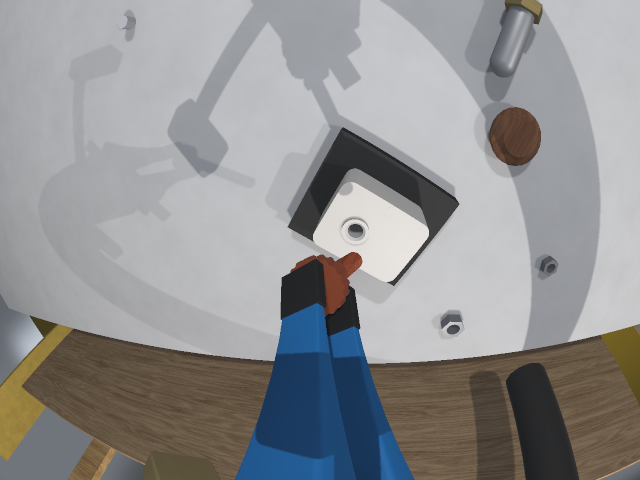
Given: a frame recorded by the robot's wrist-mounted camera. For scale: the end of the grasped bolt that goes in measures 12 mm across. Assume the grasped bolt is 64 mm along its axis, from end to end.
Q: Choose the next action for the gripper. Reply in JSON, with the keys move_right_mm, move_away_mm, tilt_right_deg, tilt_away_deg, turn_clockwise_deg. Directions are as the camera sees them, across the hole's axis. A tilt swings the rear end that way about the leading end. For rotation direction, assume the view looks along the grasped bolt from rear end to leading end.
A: {"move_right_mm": -2.2, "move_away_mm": 2.0, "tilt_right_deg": 14, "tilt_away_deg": 17, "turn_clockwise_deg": 0}
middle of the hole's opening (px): [355, 232]
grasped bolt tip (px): [354, 260]
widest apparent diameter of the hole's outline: 16 px
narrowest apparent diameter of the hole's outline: 14 px
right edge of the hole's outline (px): [362, 233]
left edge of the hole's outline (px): [347, 230]
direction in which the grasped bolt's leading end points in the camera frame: [0.38, -0.14, 0.91]
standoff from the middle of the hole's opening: 46 mm
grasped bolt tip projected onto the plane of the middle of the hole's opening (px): [358, 230]
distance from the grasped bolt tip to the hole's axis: 3 mm
